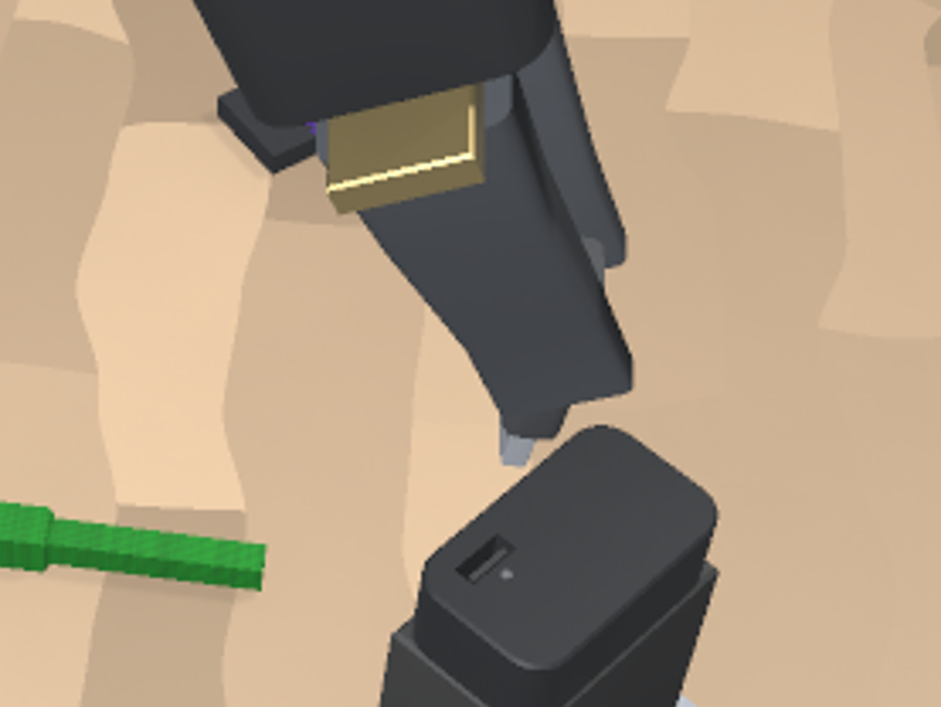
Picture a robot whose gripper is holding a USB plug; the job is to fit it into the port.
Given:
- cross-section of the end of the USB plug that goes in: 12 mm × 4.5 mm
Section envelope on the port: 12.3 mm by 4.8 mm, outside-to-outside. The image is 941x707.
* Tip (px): (512, 439)
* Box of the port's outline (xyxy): [454, 533, 516, 585]
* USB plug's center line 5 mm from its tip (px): (519, 422)
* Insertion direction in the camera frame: [-0.05, 0.60, 0.80]
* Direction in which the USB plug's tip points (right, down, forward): [-0.16, 0.58, 0.80]
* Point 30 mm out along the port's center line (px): (506, 459)
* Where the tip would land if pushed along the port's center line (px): (486, 562)
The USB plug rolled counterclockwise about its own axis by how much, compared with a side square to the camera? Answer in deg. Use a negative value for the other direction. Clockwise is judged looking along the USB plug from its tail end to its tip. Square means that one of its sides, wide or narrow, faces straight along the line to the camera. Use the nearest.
18
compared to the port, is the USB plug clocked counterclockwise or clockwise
counterclockwise
